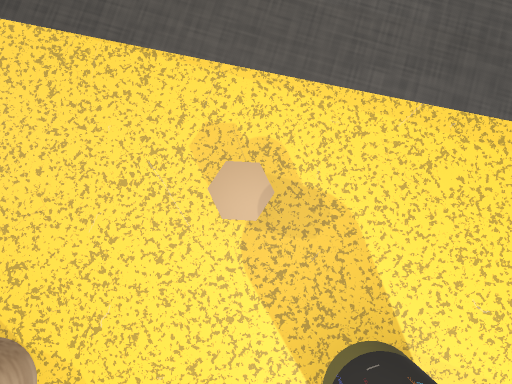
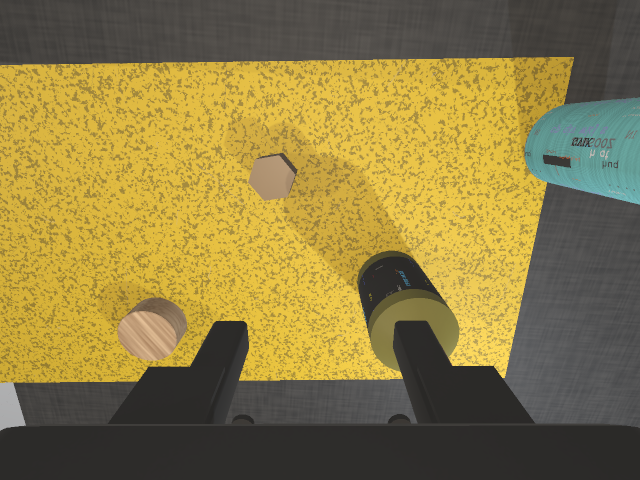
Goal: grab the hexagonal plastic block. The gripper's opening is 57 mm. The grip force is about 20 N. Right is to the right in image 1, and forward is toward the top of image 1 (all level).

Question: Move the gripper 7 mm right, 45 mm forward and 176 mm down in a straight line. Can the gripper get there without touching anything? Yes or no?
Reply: No
